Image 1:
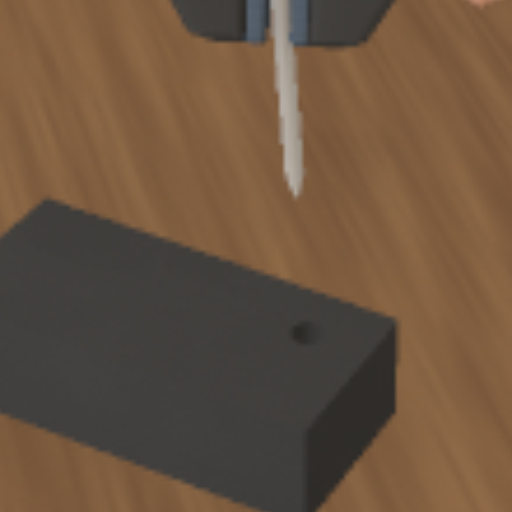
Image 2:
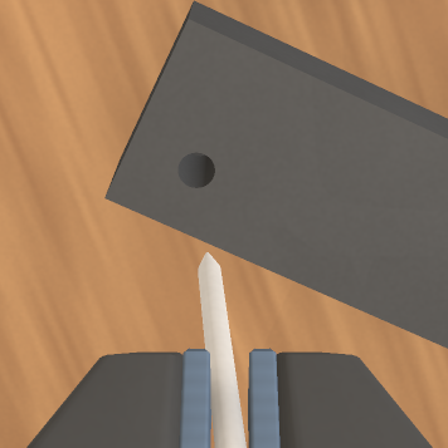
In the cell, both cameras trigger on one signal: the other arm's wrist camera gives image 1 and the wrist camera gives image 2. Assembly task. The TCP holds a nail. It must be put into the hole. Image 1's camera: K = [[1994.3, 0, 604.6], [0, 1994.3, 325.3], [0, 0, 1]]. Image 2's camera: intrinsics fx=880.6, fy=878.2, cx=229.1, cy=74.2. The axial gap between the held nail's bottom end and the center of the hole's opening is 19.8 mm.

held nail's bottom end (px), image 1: (296, 198)
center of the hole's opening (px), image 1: (308, 333)
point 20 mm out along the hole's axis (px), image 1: (310, 208)
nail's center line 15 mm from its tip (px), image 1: (287, 90)
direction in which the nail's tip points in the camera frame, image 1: [-0.01, 0.83, 0.56]
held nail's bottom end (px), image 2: (207, 253)
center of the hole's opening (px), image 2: (196, 170)
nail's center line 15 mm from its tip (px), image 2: (217, 337)
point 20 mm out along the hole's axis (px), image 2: (189, 232)
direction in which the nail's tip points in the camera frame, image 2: [-0.08, -0.30, 0.95]
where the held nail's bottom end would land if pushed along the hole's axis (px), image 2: (211, 188)
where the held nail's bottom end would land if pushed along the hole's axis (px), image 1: (295, 321)
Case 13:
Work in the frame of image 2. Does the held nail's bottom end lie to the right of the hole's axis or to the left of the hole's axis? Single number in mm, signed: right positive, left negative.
2.0
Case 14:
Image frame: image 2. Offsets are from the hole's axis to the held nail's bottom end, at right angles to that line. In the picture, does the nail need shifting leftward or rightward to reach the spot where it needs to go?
It needs shifting leftward.
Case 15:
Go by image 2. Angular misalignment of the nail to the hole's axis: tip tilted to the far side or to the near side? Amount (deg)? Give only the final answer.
5 degrees to the near side
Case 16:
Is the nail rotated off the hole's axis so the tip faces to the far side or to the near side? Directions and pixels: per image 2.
near side
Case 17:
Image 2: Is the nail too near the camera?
No
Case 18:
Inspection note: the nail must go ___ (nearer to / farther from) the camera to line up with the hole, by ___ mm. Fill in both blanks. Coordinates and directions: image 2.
Nearer to, 2.2 mm
